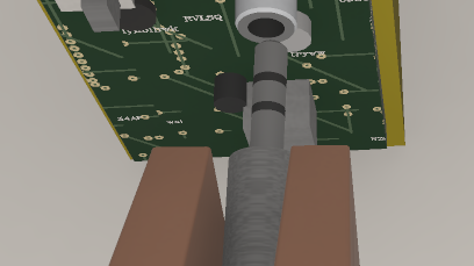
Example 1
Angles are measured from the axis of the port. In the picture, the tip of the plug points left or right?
right
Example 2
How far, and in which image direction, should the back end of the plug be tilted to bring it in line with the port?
2° to the right
